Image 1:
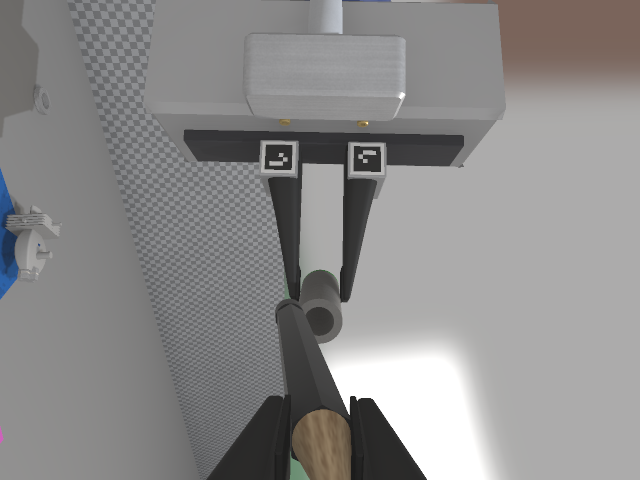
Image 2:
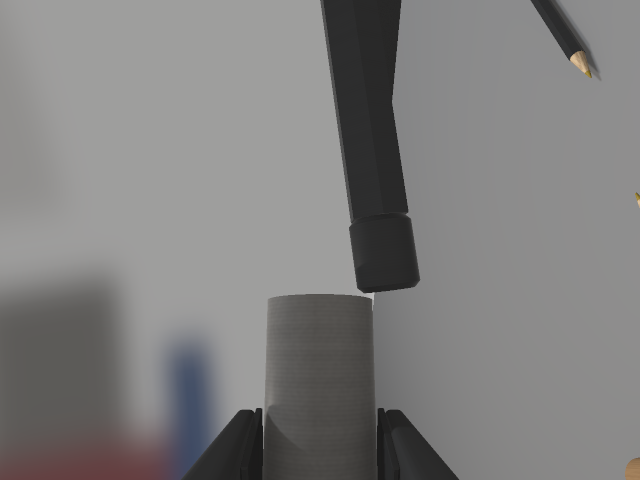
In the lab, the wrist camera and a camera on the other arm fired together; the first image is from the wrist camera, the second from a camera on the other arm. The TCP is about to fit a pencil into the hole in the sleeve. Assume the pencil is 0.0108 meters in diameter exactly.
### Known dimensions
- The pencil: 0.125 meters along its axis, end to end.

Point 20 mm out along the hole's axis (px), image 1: [318, 341]
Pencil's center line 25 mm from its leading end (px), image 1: [292, 326]
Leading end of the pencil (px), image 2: [389, 289]
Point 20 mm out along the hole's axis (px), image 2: [320, 194]
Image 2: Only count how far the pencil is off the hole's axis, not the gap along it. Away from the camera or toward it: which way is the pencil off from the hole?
toward
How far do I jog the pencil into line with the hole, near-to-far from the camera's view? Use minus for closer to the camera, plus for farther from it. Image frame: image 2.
+3.1 mm
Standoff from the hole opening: 1.4 mm
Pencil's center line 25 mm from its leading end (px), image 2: [368, 147]
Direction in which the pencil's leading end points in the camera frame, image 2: [0.13, 0.99, -0.10]
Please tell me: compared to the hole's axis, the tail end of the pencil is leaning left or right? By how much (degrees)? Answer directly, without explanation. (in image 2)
7° left
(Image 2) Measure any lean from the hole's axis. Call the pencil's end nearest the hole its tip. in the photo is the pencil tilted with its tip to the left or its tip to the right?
right
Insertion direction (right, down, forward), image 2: [0.00, 0.97, -0.25]
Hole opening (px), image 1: [318, 321]
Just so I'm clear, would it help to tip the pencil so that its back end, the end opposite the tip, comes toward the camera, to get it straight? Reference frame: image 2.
No
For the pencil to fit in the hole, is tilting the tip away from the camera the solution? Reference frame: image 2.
No
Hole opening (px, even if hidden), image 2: [320, 300]
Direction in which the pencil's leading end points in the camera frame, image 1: [-0.12, -0.03, 0.99]
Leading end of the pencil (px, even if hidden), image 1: [288, 312]
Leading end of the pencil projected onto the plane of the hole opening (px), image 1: [289, 310]
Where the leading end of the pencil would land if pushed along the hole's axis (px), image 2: [389, 297]
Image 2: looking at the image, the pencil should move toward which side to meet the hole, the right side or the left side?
the left side
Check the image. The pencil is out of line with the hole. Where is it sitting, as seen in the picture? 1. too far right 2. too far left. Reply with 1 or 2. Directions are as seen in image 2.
1
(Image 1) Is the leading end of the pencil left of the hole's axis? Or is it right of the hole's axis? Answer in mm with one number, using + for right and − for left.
-12.2
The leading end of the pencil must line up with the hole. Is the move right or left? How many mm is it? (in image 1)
12.2 mm right
